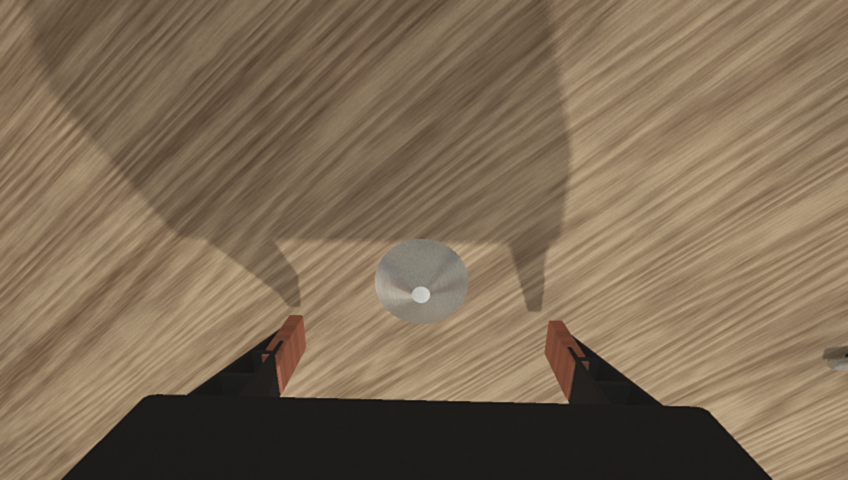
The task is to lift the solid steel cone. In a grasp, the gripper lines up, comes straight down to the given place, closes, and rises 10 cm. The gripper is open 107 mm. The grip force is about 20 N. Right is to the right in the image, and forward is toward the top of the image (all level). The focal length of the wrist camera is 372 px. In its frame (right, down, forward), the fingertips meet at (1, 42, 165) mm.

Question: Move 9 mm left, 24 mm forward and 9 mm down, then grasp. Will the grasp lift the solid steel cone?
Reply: No

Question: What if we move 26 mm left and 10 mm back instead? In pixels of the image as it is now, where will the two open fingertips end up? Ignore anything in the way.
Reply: (250, 349) and (486, 354)
